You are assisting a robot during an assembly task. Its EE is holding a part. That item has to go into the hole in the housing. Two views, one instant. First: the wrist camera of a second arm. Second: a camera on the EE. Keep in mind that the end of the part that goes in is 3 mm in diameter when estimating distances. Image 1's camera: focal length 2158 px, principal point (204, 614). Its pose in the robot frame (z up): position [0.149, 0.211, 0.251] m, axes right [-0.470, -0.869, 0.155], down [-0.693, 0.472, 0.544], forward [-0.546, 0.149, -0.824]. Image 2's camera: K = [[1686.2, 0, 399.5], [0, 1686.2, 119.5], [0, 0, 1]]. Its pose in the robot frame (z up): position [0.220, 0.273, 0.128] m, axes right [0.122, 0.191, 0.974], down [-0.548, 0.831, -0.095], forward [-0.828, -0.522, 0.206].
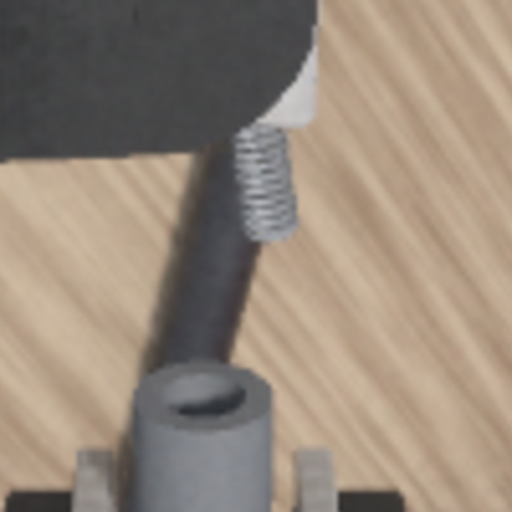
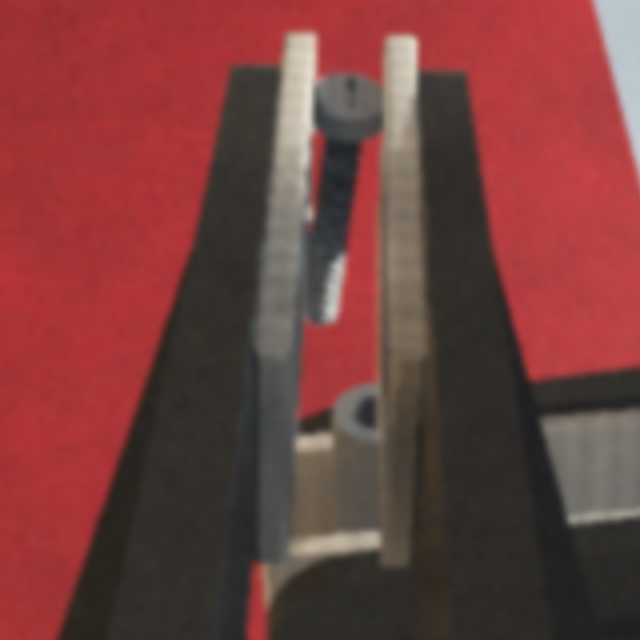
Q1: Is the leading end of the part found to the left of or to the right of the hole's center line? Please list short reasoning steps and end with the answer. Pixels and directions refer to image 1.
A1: Tip at (271, 228), hole at (203, 395)
Gap along the axis ≈ 7.1 mm
Pushed straight in, it lands at (269, 349)
Its miss has a component of 65.5 px right
Scale that way ≈ 18.94 px/mm
Offset = 65.5 / 18.94 = 3.5 mm
Answer: right
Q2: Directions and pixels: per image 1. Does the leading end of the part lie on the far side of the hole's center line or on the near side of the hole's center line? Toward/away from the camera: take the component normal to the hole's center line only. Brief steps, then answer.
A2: Image 1: tip at (271, 228), hole at (203, 395)
Image 2: tip at (318, 314), hole at (379, 412)
Let g be the gap along the axis, d the offset away from image 1's camera, and s the offset to the right in image 1
s ≈ 3.5 mm
In image 1 it looks 8.6 mm out along the axis: 0.87 g + 0.5 d - 0.01 s = 8.6
In image 2 it looks -5.3 mm across the axis (right is positive): -1.0 d - 0.08 s = -5.3
Solving: g = 7.0 mm, d = 5.0 mm
Answer: far side
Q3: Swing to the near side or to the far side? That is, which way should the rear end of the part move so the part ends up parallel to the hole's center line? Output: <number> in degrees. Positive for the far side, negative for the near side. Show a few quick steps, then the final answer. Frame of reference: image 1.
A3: If it were straight, the part would be seen about 65° from end-on
It's seen about 60° from end-on
Its rear end leans 65 - 60 = 5° to the near side, so its tip points to the far side
Answer: +5
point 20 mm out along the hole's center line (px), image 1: (202, 20)
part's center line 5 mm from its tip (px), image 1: (260, 142)
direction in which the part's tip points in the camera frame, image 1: [0.13, 0.76, 0.64]
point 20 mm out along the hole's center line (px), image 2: (392, 199)
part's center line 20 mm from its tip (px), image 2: (347, 111)
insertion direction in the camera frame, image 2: [-0.05, 0.88, 0.48]
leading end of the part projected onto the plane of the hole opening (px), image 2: (315, 385)
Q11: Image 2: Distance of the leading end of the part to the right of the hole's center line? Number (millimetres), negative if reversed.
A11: -5.2
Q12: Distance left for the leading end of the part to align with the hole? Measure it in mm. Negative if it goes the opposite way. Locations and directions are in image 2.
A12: -5.2
